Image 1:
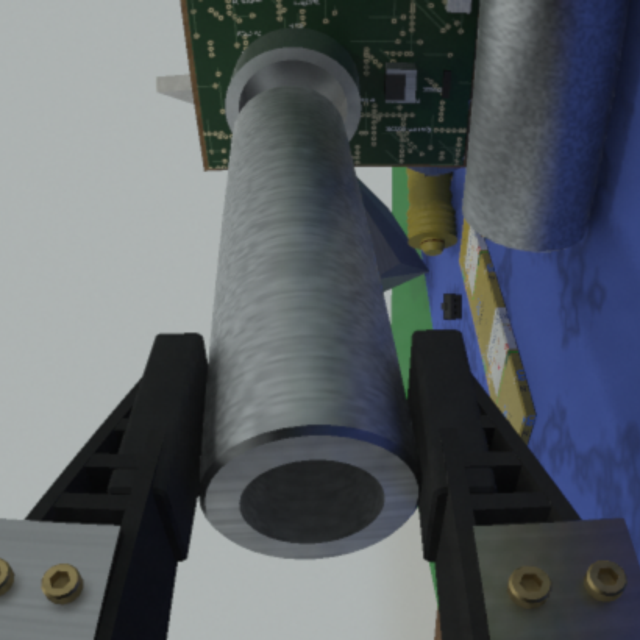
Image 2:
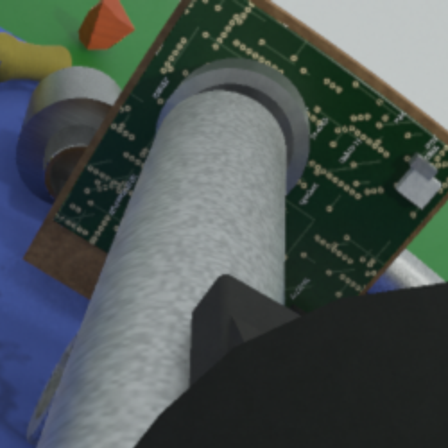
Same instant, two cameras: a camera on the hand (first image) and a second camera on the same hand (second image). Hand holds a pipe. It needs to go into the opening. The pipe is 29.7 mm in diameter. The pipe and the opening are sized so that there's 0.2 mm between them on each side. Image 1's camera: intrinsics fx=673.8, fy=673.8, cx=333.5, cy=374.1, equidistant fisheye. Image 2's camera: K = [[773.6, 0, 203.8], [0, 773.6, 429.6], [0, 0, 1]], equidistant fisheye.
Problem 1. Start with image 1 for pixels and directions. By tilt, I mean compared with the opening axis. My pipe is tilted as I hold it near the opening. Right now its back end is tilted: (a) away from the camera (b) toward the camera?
b

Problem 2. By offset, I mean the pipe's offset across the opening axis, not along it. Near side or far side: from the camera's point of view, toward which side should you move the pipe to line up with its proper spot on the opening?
Near side

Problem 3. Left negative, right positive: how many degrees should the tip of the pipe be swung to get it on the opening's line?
4°
